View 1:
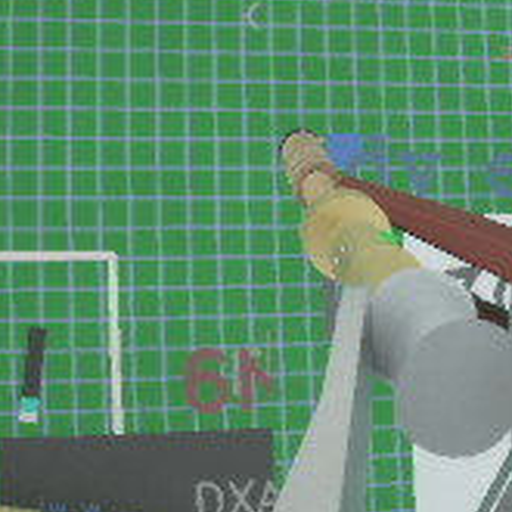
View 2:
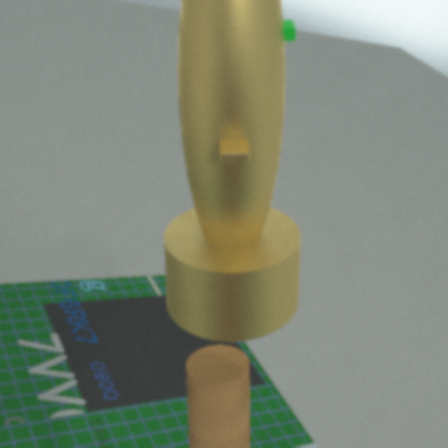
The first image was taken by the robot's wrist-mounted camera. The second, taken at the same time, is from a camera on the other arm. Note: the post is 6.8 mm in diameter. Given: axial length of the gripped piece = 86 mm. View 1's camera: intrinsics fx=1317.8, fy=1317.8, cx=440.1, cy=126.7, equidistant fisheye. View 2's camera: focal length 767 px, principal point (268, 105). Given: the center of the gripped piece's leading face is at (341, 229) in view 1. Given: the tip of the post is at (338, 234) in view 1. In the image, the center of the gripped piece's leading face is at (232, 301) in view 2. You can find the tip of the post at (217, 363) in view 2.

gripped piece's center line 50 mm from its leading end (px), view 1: (397, 303)
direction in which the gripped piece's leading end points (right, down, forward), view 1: [-0.22, -0.12, 0.97]
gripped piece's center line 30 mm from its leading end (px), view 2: (231, 26)
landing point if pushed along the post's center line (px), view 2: (233, 357)
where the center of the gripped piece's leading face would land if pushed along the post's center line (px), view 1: (337, 222)
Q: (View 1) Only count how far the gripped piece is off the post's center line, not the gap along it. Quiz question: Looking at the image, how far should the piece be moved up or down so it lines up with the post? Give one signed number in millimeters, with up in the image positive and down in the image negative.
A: -2.0 mm
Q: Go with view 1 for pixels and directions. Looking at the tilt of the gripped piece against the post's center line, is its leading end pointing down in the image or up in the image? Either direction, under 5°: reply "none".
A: none
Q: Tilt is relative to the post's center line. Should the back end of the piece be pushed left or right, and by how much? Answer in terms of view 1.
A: Left, 4°
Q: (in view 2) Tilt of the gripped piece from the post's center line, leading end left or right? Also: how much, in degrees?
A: left, 1°
